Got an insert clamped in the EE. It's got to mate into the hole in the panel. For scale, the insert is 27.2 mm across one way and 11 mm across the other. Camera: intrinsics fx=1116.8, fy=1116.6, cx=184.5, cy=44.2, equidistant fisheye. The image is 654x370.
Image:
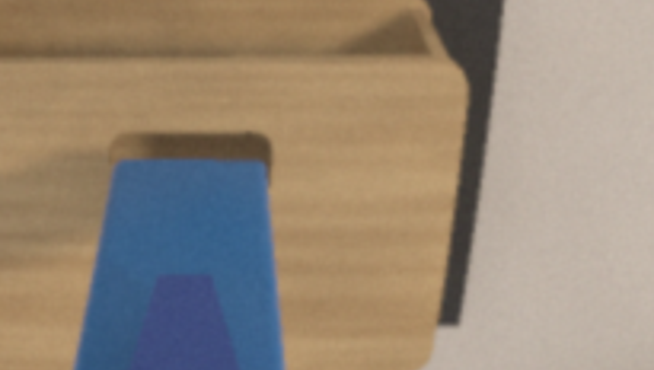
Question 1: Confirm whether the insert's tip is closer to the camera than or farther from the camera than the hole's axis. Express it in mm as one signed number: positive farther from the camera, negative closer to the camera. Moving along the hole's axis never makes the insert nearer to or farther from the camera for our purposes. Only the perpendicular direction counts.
-3.3

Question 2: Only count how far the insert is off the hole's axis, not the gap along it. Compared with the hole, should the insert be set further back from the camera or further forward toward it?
Further back

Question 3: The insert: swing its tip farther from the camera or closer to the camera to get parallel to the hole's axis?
Closer

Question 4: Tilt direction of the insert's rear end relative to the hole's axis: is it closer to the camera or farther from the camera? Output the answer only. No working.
Closer

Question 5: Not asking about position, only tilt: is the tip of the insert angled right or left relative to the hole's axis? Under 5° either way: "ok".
ok
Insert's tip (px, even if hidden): [189, 186]
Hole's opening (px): [190, 166]
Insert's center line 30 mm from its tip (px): [185, 269]
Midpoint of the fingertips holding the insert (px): [185, 345]
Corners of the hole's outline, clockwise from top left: [107, 132], [273, 131], [270, 198], [110, 199]
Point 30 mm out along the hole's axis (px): [191, 256]
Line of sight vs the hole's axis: 30°
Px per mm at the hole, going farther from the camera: 4.5
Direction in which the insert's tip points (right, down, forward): [0.03, -0.31, 0.95]
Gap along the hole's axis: 12.9 mm
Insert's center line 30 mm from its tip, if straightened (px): [190, 286]
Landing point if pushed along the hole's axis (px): [189, 150]
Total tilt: 6°
